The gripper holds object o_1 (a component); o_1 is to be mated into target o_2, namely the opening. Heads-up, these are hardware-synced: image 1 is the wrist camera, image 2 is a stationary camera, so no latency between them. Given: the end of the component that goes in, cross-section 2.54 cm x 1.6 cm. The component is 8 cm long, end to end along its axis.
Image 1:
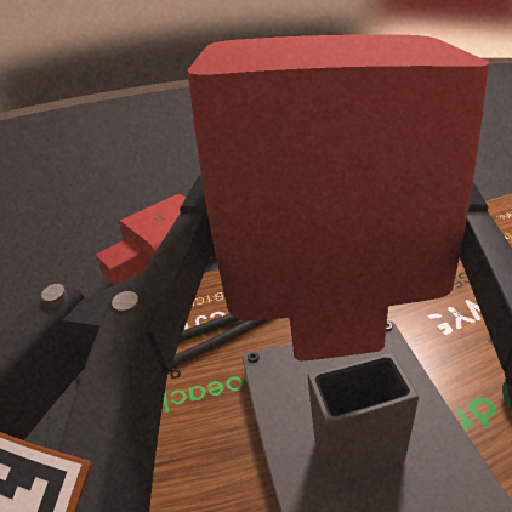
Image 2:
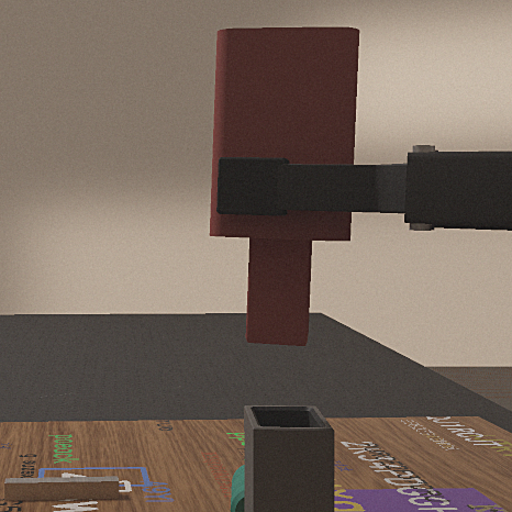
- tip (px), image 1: [335, 337]
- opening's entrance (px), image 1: [362, 385]
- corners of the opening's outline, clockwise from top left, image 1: [316, 377], [388, 358], [408, 392], [331, 415]
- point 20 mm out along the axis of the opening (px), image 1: [363, 345]
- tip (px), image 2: [278, 338]
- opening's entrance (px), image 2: [286, 416]
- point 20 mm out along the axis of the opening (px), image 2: [286, 346]
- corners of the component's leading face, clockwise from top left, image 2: [253, 331], [307, 335], [305, 346], [246, 342]
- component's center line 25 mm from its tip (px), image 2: [281, 248]
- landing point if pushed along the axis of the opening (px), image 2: [278, 421]
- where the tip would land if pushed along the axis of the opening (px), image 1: [337, 384]
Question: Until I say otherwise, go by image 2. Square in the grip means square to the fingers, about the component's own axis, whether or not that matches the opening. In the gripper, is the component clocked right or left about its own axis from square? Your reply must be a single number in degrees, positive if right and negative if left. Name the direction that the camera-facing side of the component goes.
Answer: +8
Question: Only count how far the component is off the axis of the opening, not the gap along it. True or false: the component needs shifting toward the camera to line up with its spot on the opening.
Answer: False
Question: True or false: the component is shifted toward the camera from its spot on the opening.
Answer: True
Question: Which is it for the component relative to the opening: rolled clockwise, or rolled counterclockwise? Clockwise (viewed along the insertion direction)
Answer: clockwise
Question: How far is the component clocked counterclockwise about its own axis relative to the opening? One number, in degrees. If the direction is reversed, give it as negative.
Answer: -9
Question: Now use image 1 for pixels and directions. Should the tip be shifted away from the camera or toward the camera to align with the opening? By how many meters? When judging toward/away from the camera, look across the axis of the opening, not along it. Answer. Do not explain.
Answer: toward, 0.0005 m
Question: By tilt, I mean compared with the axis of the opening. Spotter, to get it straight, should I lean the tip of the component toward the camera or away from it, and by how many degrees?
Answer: Toward the camera, 2°
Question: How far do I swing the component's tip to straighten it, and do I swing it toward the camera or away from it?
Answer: 2°, toward the camera
